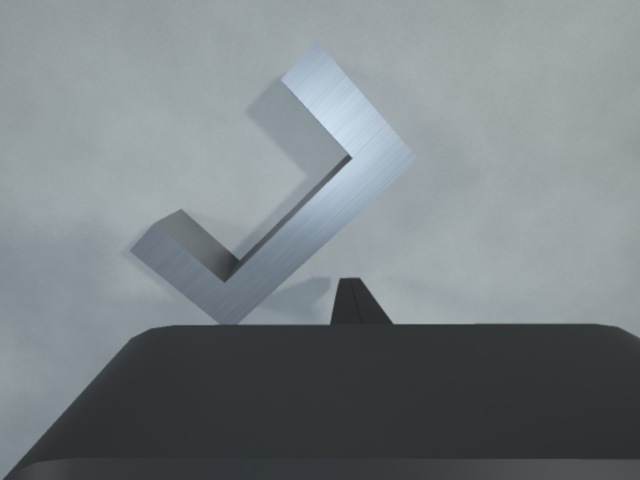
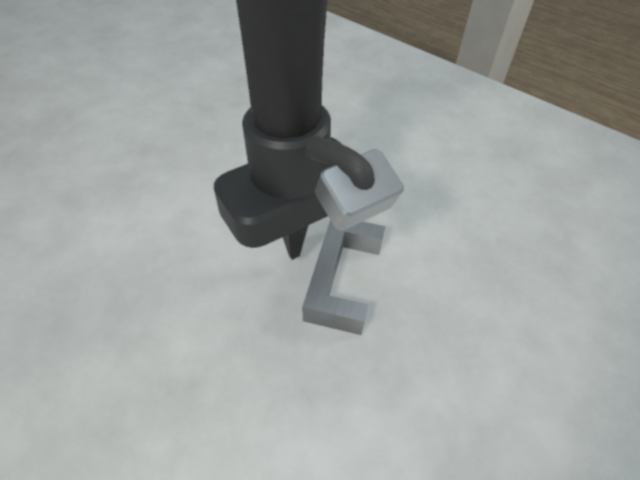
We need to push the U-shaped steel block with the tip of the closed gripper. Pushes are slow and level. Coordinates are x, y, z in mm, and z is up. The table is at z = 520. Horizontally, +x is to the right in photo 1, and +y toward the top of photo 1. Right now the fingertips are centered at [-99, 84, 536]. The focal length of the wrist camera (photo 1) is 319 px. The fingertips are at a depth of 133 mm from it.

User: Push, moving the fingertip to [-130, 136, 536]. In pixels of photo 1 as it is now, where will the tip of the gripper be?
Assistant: [268, 152]

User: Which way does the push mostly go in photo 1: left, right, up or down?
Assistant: up

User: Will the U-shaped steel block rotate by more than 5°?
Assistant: Yes.

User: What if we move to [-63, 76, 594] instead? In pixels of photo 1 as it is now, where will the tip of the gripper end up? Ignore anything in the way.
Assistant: [509, 414]
